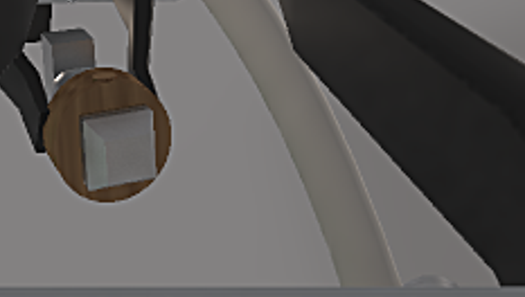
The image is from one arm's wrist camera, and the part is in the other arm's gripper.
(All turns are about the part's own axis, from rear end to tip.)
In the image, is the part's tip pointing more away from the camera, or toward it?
Toward
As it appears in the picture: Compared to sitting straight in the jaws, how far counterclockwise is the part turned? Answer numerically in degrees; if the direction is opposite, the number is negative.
7
